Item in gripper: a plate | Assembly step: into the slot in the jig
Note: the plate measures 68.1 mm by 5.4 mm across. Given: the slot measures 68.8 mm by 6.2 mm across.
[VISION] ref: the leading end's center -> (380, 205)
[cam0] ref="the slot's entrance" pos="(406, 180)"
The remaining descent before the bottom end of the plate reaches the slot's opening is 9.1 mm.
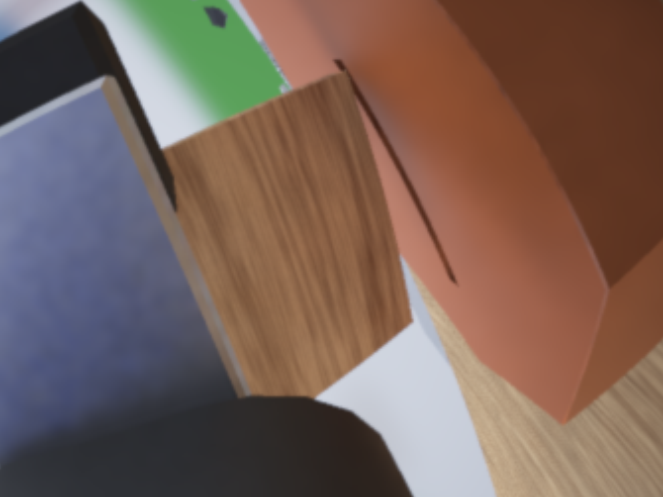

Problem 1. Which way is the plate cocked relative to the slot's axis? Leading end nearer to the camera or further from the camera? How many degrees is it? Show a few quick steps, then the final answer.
If it were straight, the plate would be seen about 80° from end-on
It's seen about 52° from end-on
Its back end leans 80 - 52 = 28° nearer to the camera, so its leading end points further from the camera
So: Further, 28°
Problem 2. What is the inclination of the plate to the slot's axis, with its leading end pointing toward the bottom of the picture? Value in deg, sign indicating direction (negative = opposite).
+1
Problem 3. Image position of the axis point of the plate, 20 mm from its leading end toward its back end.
(323, 241)
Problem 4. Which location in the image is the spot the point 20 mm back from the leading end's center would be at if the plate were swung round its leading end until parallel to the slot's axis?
(315, 249)
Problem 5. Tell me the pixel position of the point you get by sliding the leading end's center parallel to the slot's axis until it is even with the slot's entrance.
(409, 185)
